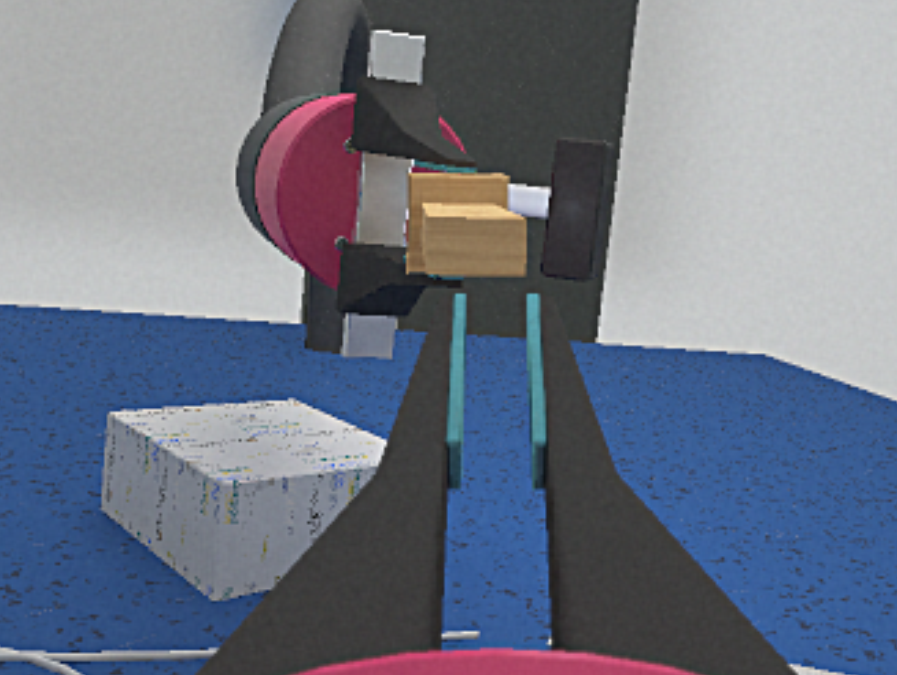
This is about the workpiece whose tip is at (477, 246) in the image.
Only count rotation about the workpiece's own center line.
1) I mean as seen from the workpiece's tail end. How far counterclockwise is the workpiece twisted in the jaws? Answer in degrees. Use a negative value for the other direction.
-5
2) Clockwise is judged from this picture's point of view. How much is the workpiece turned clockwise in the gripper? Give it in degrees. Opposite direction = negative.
-5
